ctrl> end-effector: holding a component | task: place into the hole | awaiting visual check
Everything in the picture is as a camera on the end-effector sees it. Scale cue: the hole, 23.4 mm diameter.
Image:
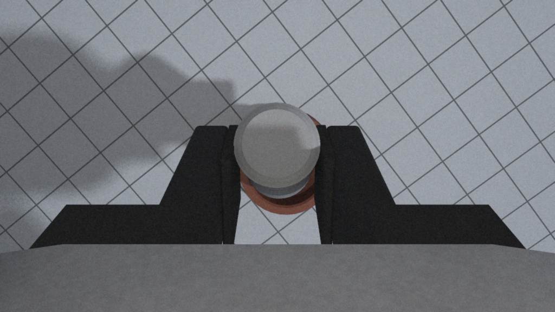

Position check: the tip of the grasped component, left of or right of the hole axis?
left

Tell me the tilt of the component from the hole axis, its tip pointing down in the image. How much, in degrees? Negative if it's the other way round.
19.3

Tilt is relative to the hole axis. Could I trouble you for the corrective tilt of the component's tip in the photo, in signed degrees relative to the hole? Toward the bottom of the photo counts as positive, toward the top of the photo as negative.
-19.3°

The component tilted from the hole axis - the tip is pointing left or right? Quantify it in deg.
0.9° right

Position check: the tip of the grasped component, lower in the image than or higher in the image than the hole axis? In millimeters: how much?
2 mm higher
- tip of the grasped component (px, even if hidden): (279, 166)
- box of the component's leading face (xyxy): [254, 142, 304, 192]
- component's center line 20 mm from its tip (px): (278, 158)
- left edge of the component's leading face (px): (253, 166)
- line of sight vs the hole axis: 12.9°
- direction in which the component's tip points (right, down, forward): [0.02, 0.14, 0.99]
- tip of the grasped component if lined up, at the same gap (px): (286, 172)
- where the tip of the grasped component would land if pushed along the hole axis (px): (279, 164)
